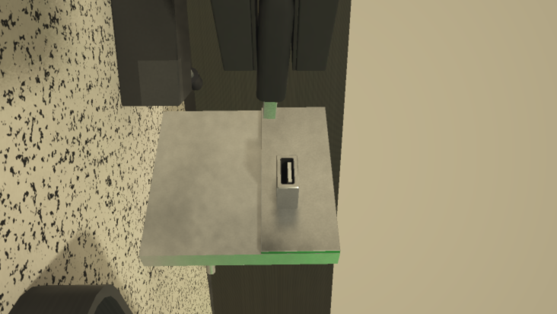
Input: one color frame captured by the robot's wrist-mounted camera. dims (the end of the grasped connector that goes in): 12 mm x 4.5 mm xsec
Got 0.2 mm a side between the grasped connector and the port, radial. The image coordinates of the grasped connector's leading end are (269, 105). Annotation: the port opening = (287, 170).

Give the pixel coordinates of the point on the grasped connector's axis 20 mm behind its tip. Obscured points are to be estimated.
(272, 63)

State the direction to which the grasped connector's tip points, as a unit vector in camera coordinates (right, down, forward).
[-0.05, 0.59, 0.81]

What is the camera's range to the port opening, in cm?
19.6 cm

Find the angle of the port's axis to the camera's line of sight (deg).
36

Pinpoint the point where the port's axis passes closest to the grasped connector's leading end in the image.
(289, 111)

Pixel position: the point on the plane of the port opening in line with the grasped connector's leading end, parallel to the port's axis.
(270, 165)

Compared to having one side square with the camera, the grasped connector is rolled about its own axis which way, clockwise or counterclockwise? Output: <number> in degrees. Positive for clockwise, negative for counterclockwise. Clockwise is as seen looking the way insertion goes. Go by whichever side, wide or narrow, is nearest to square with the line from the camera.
-2

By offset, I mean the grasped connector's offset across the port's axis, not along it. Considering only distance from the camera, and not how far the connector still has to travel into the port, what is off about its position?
It is too far from the camera

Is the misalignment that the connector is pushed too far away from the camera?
Yes
